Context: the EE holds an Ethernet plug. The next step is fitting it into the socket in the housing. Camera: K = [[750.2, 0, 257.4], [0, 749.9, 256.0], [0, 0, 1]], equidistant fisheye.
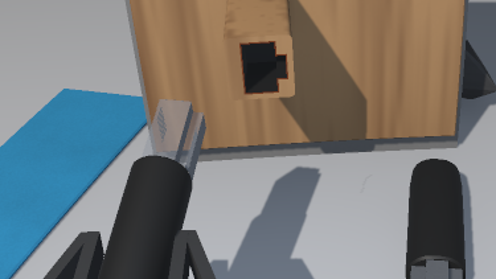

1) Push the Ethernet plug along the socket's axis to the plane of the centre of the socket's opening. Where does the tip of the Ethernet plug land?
(184, 88)

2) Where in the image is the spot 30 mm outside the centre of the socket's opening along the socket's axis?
(259, 142)

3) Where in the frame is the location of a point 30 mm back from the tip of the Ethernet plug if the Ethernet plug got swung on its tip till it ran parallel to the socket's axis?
(165, 205)

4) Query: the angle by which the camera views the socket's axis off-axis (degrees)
27°

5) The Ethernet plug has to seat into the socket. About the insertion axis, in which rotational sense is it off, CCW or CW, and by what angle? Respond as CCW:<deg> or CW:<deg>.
CW:3

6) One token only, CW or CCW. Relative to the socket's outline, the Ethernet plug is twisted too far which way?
CW

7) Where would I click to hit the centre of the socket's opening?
(259, 68)

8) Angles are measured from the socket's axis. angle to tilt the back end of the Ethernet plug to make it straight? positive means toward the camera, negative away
+20°

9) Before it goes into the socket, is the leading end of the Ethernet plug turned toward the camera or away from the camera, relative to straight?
toward

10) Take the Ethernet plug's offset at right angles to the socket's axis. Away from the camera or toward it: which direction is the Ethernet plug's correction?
Toward the camera.

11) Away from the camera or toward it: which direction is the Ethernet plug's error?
Away from the camera.

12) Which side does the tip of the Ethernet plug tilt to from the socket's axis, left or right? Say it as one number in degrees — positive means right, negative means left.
7

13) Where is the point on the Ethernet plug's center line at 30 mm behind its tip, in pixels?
(144, 240)

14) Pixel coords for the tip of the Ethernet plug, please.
(179, 117)
